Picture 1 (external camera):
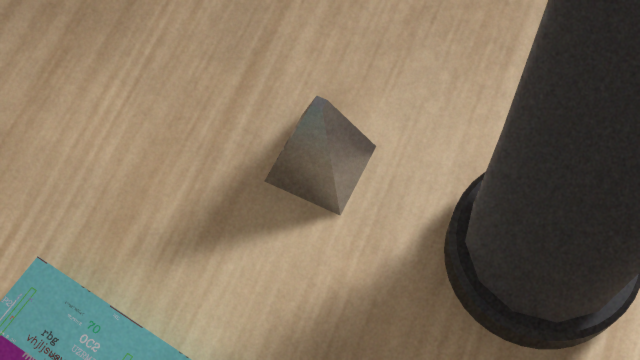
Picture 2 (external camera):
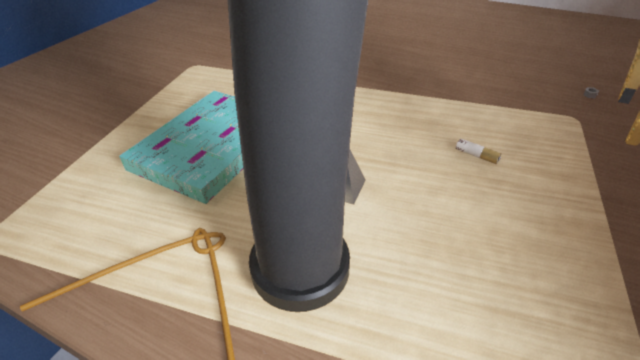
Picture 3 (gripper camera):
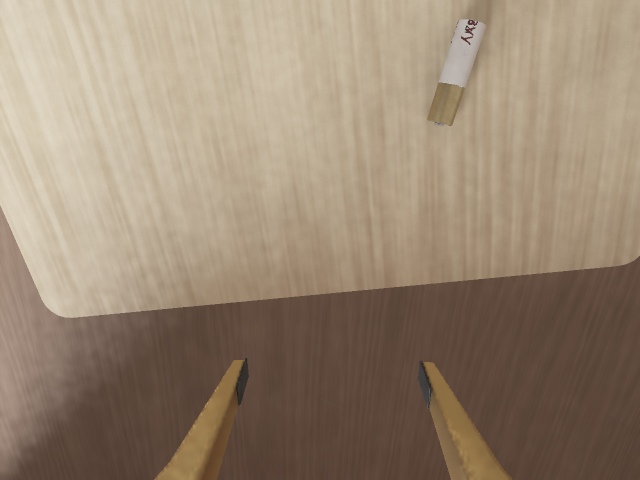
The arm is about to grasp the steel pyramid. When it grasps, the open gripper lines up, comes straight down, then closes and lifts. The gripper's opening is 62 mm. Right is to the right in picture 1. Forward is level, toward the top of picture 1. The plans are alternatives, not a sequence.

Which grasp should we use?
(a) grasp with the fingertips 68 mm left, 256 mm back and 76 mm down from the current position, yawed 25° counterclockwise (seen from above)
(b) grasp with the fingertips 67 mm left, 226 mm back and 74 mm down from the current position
(b)
